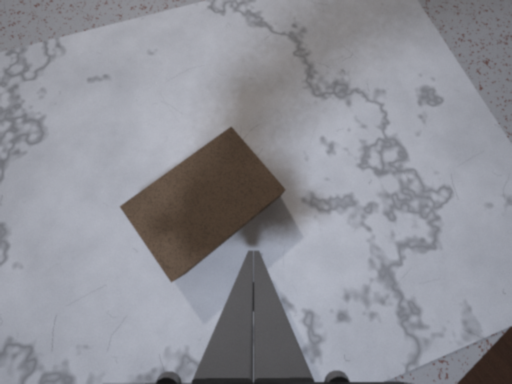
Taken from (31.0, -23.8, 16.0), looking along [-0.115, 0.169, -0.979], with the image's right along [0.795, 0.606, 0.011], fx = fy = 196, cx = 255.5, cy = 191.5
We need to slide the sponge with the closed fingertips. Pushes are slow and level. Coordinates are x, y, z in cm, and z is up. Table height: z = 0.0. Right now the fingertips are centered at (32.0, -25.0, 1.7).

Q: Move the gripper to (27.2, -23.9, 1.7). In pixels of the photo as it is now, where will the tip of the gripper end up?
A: (210, 202)

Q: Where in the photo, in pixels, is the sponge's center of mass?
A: (208, 201)

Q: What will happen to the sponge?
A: It slides along with almost no turn.
